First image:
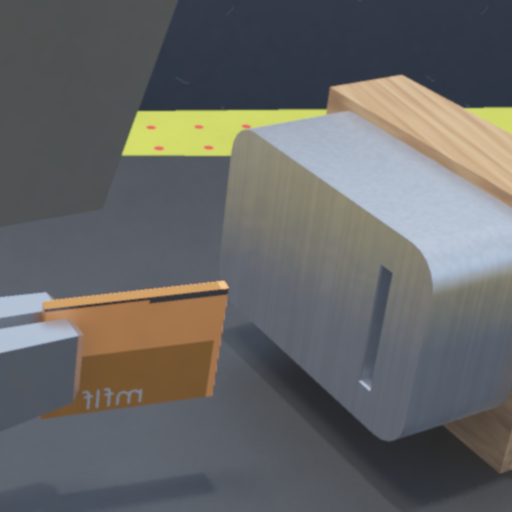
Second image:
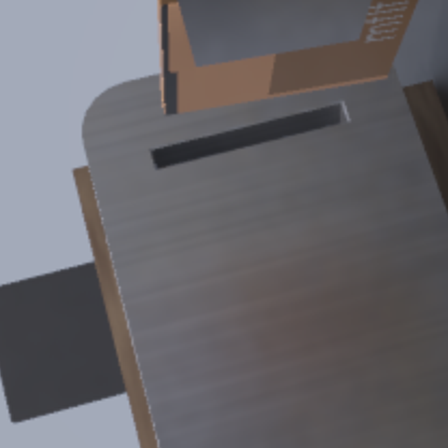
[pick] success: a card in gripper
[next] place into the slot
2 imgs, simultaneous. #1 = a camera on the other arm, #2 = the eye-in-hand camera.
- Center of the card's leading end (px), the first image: (218, 339)
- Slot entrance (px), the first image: (375, 329)
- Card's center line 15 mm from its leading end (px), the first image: (137, 350)
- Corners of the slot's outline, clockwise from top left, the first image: (381, 266), (391, 273), (369, 388), (360, 380)
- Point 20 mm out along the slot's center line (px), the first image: (282, 354)
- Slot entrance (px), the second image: (250, 134)
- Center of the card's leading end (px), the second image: (274, 88)
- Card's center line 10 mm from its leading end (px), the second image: (280, 57)
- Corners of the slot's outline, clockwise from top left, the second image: (151, 148), (341, 102), (347, 120), (156, 167)
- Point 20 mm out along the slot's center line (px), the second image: (248, 54)
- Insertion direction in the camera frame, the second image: [-0.04, 0.46, 0.89]
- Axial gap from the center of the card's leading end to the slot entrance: 27 mm
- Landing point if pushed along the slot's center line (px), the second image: (273, 194)
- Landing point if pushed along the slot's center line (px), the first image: (344, 307)
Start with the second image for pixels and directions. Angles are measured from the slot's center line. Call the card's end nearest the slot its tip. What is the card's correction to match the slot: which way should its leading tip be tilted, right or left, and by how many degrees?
Right, 2.9 degrees
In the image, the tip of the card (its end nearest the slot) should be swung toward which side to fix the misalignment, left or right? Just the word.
right
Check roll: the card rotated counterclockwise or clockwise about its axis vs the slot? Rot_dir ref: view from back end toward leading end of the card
Clockwise
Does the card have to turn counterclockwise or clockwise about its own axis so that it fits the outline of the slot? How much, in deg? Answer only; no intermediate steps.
4.4° counterclockwise
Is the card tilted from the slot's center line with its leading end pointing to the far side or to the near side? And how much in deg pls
10.8° to the far side
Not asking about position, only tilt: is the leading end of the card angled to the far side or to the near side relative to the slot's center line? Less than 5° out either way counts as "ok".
Far side
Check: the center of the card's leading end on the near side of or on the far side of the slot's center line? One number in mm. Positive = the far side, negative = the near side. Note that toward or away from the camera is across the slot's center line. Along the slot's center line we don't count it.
-8
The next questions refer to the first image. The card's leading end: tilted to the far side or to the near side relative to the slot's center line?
Near side
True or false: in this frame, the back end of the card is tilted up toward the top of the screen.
True
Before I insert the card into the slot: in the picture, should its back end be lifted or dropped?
Dropped
